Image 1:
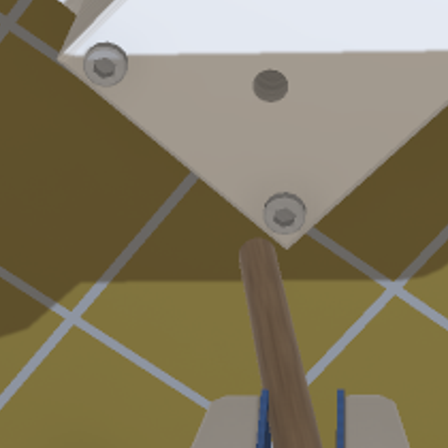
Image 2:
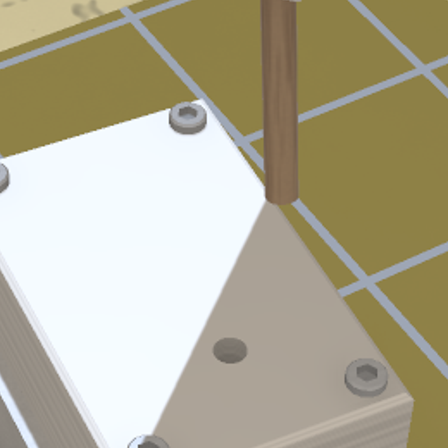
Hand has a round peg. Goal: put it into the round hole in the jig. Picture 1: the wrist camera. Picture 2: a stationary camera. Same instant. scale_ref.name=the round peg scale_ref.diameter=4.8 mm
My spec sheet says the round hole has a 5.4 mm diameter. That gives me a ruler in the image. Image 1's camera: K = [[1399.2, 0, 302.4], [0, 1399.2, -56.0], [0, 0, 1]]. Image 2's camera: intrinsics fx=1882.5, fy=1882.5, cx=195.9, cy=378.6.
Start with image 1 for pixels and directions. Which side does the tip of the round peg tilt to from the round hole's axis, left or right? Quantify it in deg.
Left, 8.0 degrees
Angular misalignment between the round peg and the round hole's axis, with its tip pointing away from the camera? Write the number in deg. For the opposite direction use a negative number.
8.2
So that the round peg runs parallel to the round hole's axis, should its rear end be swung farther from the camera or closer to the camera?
Farther
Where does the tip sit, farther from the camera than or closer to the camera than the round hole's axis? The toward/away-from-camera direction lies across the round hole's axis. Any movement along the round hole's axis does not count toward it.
Farther
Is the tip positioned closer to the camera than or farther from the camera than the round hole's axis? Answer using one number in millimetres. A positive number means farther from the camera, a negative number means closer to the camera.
6
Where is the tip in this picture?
(257, 255)
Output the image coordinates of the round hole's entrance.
(270, 86)
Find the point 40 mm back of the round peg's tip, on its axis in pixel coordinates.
(294, 430)
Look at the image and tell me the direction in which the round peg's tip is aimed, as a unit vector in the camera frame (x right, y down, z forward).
[-0.12, -0.23, 0.97]
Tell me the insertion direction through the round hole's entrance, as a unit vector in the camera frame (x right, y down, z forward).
[0.03, -0.35, 0.94]
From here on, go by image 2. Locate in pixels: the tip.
(281, 195)
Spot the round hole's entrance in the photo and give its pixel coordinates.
(230, 350)
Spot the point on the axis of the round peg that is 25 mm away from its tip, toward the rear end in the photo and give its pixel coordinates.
(278, 35)
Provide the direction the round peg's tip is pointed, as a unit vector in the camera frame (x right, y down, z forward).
[0.04, 0.78, 0.62]
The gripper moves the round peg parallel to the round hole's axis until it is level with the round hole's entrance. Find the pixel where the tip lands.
(269, 362)
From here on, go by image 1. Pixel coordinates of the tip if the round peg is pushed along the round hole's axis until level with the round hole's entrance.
(271, 124)
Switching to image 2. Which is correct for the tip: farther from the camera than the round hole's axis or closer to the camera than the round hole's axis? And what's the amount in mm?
Closer, 2 mm
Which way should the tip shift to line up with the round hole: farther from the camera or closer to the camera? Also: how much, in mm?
Farther, 2 mm
